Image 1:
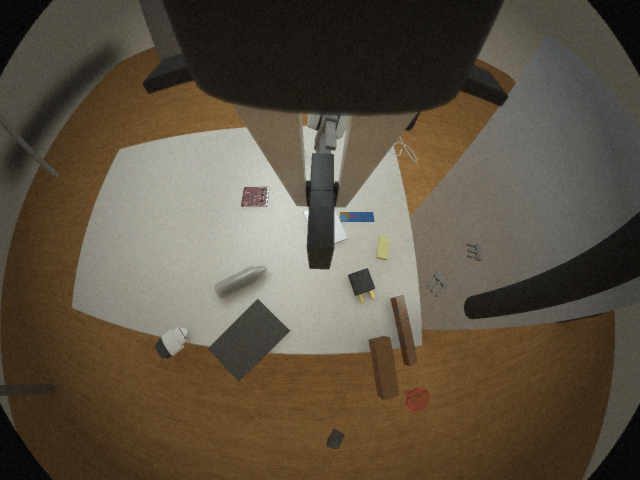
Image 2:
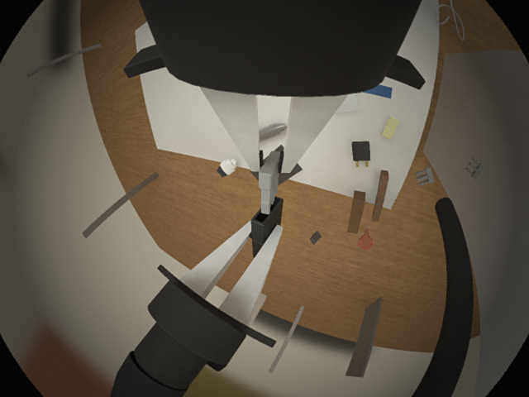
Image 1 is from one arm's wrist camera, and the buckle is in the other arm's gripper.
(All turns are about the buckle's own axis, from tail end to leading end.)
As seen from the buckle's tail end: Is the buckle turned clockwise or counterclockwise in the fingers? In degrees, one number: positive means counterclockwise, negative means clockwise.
-13
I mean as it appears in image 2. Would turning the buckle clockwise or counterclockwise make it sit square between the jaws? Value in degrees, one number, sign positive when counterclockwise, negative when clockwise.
+13
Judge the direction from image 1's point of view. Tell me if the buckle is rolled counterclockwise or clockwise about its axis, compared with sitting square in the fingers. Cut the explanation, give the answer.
counterclockwise
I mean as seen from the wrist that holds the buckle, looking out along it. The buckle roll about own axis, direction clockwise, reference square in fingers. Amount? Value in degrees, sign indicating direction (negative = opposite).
+13
